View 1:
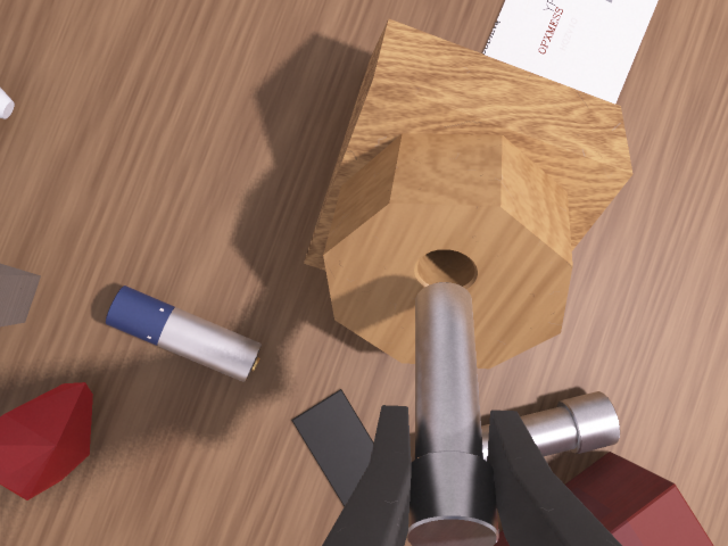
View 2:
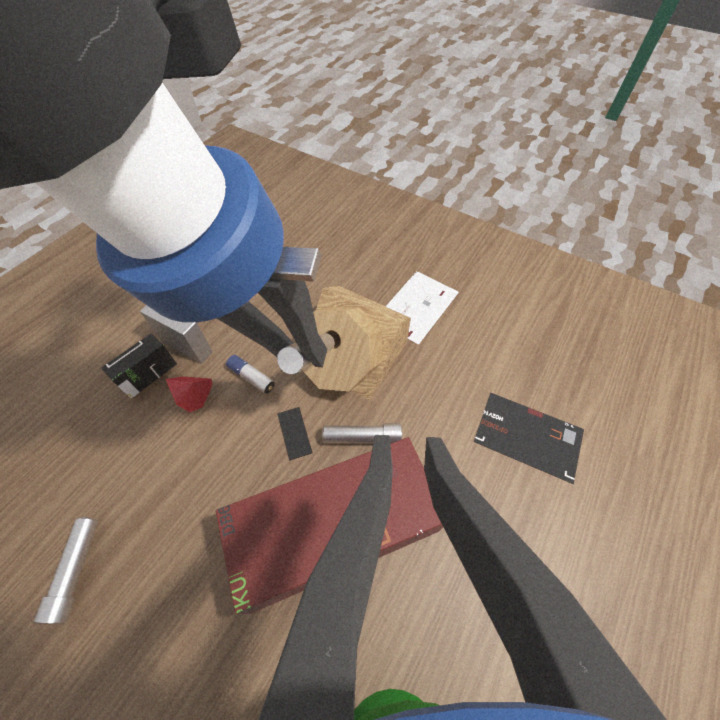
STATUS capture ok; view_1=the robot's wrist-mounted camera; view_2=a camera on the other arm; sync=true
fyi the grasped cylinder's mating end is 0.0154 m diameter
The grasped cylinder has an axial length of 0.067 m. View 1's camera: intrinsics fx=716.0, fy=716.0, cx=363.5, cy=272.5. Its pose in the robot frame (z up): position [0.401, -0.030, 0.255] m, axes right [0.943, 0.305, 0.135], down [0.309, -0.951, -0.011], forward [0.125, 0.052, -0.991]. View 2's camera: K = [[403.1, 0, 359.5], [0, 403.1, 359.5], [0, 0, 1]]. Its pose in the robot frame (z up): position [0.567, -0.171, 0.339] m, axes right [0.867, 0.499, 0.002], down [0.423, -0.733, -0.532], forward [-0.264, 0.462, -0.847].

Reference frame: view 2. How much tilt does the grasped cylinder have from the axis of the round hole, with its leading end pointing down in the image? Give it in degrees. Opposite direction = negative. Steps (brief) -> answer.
Leading end at (326, 342)
50 mm back along its center line: (300, 355)
If it were straight, that would be at (294, 354)
The difference has a component of 2.8 px down in the image
At about 1.4 px/mm, that's 2.8 / 1.4 = 2.0 mm
Its tail end leans asin(2.0 / 50) = 2° that way, so its leading end points up in the image
Answer: -2
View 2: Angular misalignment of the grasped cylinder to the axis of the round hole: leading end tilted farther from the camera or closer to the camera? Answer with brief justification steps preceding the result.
If it were straight, the grasped cylinder would be seen about 29° from end-on
It's seen about 24° from end-on
Its tail end leans 29 - 24 = 5° closer to the camera, so its leading end points farther from the camera
Answer: farther
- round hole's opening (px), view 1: (445, 272)
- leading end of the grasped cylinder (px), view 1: (443, 297)
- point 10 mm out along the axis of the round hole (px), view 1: (443, 298)
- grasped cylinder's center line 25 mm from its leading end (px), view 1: (446, 372)
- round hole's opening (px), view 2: (331, 340)
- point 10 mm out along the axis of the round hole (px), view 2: (326, 342)
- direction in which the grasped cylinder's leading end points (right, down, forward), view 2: [0.29, -0.23, 0.93]
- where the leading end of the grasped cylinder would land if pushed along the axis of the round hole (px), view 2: (331, 340)
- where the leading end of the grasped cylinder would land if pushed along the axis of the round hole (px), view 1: (445, 272)
